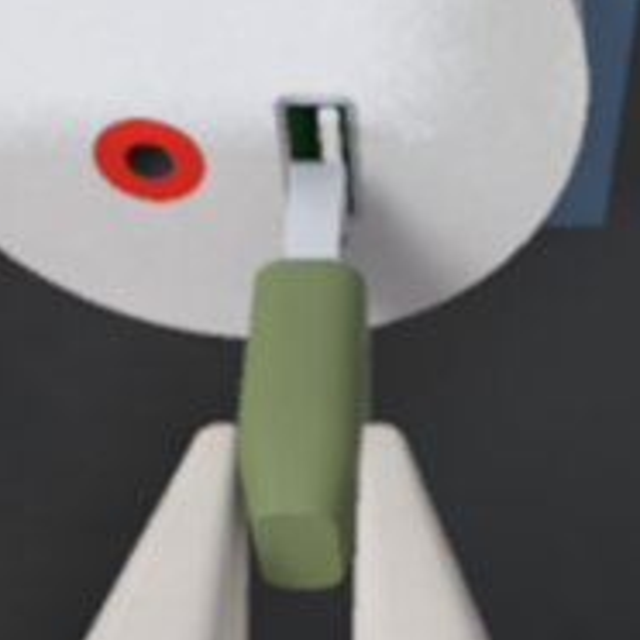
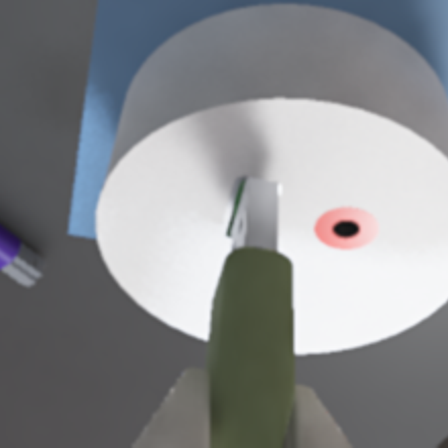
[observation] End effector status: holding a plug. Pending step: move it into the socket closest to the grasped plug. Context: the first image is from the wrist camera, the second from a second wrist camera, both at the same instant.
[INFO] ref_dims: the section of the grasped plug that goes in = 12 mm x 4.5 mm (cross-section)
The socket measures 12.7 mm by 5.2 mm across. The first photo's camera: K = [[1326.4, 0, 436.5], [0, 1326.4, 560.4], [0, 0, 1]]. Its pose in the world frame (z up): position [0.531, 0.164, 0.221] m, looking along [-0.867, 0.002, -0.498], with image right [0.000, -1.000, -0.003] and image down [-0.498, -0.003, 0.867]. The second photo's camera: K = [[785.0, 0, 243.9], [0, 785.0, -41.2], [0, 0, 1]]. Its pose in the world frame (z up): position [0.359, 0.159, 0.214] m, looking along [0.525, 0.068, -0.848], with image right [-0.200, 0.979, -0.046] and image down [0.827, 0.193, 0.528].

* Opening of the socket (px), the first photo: (320, 161)
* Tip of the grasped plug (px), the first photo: (322, 214)
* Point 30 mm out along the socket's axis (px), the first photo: (301, 453)
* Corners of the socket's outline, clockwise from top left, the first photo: (282, 101), (346, 102), (355, 215), (297, 215)
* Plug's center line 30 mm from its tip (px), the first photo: (301, 502)
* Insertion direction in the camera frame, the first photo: [0.00, -0.87, 0.50]
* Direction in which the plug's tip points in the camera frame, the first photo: [0.01, -0.86, 0.52]
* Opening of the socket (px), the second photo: (249, 212)
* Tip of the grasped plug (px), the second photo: (254, 206)
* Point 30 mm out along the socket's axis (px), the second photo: (239, 422)
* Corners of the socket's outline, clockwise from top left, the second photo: (240, 179), (276, 185), (257, 242), (224, 236)
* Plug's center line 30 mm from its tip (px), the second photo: (245, 428)
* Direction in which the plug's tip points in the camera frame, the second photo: [0.05, -0.55, 0.84]
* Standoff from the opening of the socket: 2 mm
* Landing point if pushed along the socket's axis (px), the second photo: (255, 194)
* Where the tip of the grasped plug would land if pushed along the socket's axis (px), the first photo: (323, 195)
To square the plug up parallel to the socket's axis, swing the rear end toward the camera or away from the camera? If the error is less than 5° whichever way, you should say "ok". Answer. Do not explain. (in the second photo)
ok
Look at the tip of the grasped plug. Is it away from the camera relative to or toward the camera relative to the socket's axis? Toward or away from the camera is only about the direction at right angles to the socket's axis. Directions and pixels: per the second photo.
Toward
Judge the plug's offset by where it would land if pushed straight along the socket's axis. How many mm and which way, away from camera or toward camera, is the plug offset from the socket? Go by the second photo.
4 mm toward the camera.
